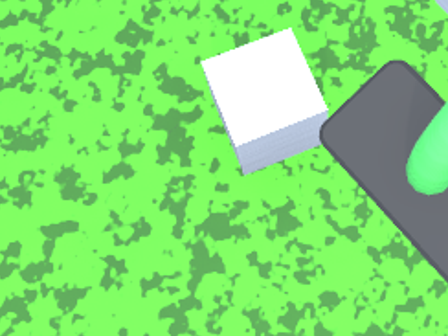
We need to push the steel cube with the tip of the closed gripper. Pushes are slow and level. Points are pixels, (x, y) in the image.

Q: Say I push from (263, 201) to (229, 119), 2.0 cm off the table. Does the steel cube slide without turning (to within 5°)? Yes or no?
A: No
